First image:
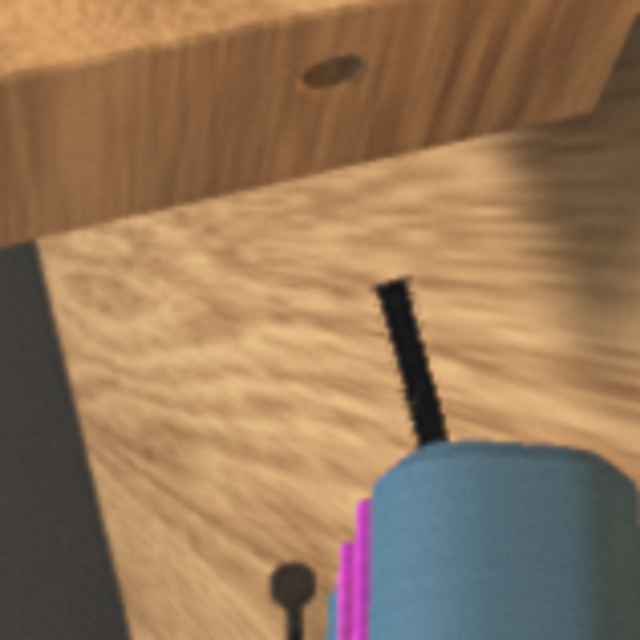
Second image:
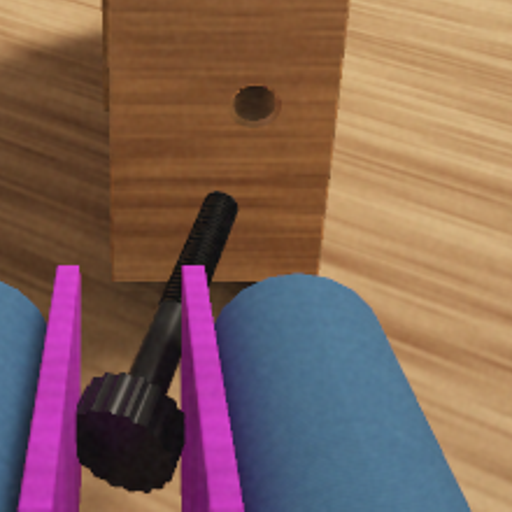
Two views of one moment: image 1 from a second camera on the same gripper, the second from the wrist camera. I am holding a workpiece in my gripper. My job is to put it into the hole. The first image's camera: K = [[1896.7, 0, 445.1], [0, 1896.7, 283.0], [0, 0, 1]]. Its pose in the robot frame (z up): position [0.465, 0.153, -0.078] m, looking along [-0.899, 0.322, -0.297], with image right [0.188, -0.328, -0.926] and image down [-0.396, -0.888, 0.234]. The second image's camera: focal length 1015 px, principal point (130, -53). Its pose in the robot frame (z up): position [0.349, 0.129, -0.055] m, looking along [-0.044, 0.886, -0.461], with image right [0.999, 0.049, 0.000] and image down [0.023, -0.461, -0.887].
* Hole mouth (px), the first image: (333, 77)
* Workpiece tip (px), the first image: (390, 281)
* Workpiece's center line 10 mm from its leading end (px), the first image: (430, 430)
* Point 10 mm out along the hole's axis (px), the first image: (382, 207)
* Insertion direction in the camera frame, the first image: [-0.34, -0.87, 0.37]
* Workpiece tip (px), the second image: (221, 204)
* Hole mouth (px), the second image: (255, 106)
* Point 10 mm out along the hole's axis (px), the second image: (267, 177)
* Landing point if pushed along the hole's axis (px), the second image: (210, 106)
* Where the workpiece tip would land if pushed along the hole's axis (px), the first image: (326, 110)
